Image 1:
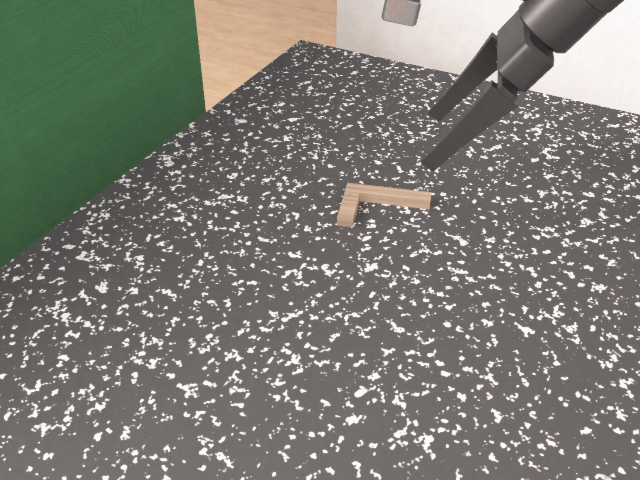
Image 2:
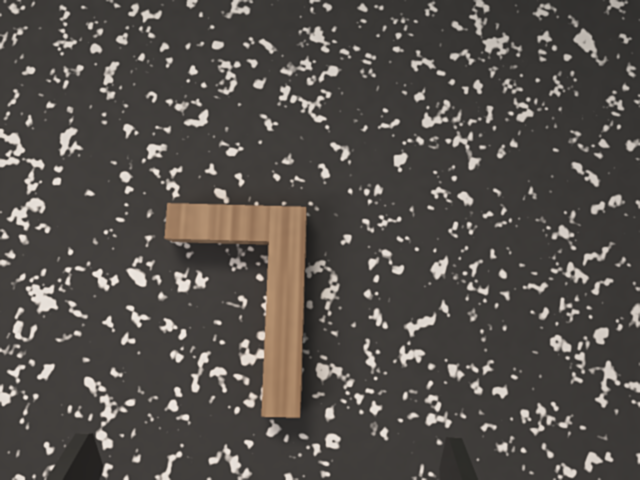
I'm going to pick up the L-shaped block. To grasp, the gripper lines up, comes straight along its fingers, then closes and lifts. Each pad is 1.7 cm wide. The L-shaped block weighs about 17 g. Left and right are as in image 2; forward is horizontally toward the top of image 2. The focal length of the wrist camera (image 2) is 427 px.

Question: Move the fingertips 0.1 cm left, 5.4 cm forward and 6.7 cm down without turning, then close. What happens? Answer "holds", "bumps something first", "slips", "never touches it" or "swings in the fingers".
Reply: holds

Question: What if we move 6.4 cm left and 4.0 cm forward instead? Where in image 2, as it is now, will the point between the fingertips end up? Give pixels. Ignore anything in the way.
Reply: [55, 308]

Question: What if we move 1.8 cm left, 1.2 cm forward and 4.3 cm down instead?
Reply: [235, 380]
